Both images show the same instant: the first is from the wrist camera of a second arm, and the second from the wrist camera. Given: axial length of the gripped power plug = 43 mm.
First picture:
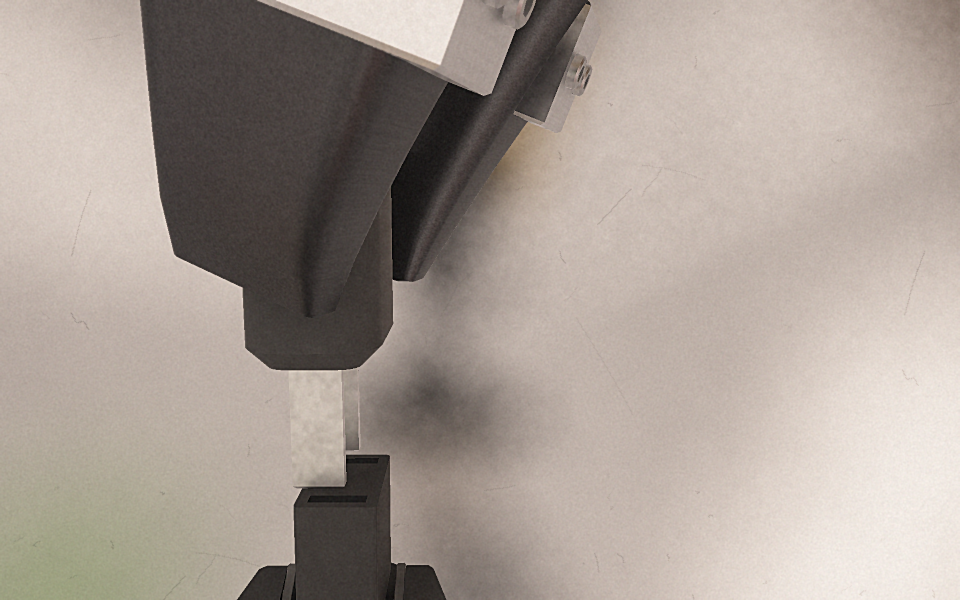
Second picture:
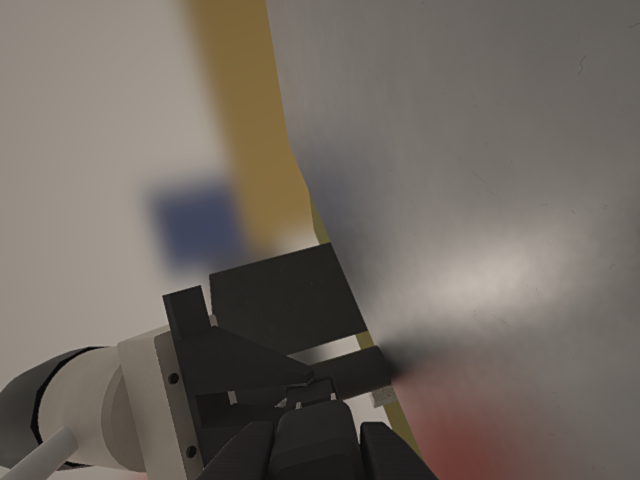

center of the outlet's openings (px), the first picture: (345, 478)
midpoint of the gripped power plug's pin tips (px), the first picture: (329, 467)
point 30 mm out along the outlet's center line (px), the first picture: (341, 243)
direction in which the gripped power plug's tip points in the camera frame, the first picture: [0.00, 0.99, 0.15]
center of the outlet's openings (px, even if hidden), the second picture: (311, 415)
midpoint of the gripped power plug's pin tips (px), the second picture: (317, 406)
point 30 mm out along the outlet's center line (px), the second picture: (309, 465)
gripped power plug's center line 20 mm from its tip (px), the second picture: (317, 434)
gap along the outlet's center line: 0 mm
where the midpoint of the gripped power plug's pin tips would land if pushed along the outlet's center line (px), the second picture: (317, 405)
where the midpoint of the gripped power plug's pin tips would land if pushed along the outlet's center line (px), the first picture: (329, 469)
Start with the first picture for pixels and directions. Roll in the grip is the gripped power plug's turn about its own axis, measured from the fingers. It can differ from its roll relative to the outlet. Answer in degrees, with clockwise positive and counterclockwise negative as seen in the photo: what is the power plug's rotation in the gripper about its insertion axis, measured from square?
-15°
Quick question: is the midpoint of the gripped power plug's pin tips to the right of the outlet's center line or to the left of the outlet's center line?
left
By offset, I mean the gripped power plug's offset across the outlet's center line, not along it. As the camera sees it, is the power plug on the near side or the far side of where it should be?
the far side
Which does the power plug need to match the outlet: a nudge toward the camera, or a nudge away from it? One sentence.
It needs a nudge toward the camera.
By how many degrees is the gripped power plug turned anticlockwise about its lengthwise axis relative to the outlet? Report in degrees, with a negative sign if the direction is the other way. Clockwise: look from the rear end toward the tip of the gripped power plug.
0
